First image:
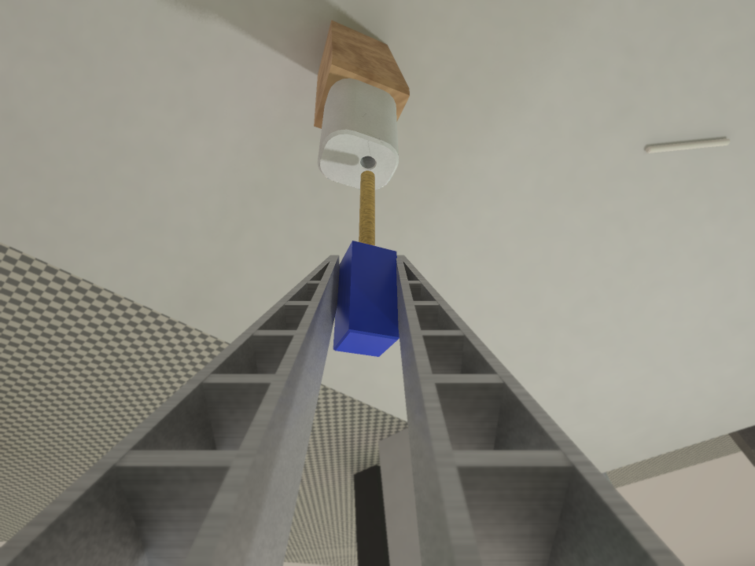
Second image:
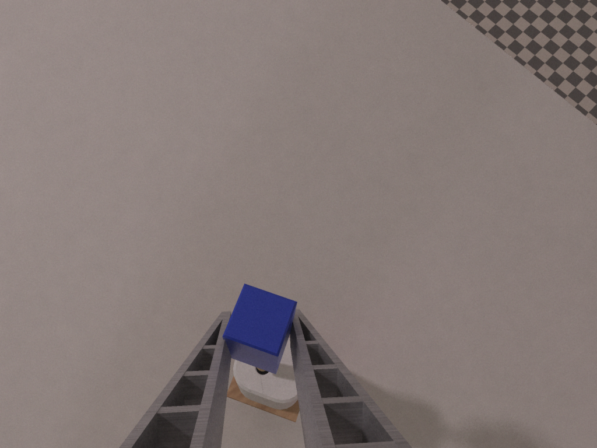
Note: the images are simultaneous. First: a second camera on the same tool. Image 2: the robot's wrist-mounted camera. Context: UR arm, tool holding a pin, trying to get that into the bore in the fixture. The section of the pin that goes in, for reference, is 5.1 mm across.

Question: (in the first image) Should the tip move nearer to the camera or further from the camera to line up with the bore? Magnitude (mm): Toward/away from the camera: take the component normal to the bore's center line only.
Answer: 0.1 mm further
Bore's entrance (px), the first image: (367, 163)
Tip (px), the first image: (367, 176)
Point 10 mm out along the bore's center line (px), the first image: (367, 182)
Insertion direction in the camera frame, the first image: [0.00, -0.84, 0.54]
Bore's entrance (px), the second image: (263, 366)
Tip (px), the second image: (263, 363)
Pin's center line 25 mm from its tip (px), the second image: (262, 350)
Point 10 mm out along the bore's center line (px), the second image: (263, 362)
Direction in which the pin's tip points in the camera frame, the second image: [-0.06, 0.45, 0.89]
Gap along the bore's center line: 7.0 mm
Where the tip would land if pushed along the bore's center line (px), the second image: (263, 367)
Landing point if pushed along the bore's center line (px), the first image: (367, 163)

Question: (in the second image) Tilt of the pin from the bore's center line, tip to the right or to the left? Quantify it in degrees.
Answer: 0°
